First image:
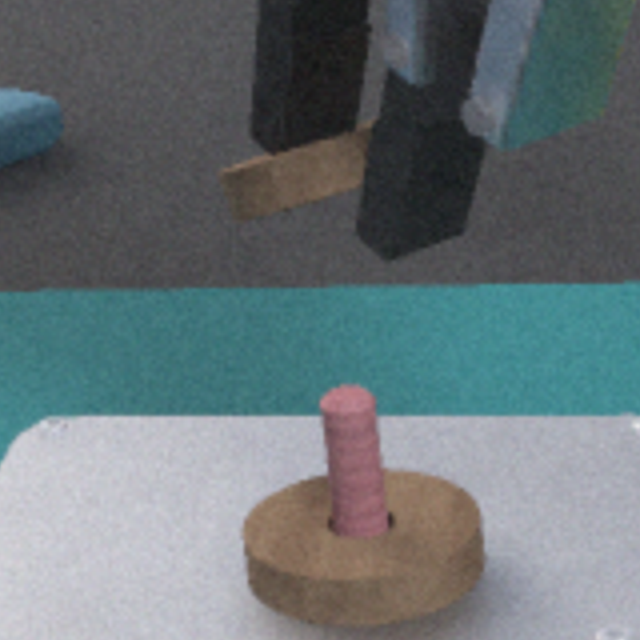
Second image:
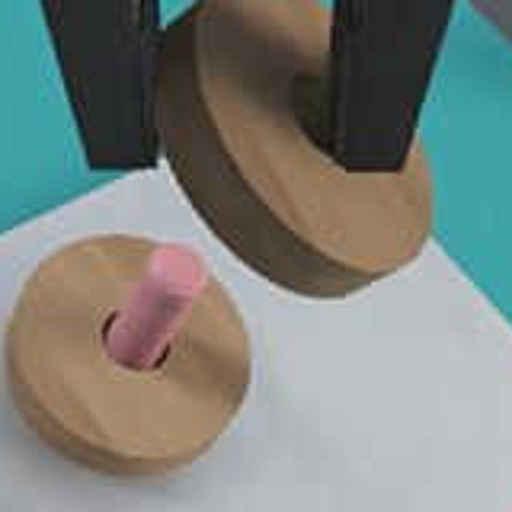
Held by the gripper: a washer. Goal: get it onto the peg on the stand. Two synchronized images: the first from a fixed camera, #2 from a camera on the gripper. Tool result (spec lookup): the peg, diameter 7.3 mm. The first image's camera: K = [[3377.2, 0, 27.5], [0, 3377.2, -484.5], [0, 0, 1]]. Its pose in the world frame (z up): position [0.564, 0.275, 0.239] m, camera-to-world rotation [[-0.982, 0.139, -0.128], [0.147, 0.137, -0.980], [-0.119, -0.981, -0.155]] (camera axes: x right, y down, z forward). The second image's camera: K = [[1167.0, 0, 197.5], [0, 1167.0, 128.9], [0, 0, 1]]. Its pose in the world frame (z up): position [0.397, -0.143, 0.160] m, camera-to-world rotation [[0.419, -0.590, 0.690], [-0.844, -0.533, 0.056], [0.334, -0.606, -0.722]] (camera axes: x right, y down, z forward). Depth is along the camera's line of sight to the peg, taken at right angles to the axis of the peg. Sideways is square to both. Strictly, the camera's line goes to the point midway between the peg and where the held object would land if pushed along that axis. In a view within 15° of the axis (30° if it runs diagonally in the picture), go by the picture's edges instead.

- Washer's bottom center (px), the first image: [348, 185]
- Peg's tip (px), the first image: [346, 394]
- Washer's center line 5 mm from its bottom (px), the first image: [336, 148]
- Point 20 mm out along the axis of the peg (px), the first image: [331, 252]
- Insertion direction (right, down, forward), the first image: [0.12, 0.98, 0.15]
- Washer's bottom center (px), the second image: [272, 148]
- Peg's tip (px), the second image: [182, 265]
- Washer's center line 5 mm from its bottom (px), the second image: [309, 124]
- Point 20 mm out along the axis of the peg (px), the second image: [243, 165]
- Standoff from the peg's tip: 28.1 mm
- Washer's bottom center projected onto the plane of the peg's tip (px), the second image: [180, 293]
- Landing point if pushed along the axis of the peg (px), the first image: [370, 385]
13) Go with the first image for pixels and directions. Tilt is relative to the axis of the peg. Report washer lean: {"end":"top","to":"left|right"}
{"end":"top","to":"left"}
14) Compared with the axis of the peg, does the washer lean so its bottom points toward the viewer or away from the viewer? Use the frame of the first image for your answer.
Toward
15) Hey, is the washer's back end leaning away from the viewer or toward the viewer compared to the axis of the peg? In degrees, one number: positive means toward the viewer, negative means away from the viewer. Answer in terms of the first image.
-18
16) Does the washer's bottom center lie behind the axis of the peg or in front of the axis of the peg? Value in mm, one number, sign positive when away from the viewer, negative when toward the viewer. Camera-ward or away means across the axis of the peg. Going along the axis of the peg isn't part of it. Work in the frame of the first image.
2.2
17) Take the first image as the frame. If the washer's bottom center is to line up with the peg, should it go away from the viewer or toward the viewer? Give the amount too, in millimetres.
Toward, 2.2 mm
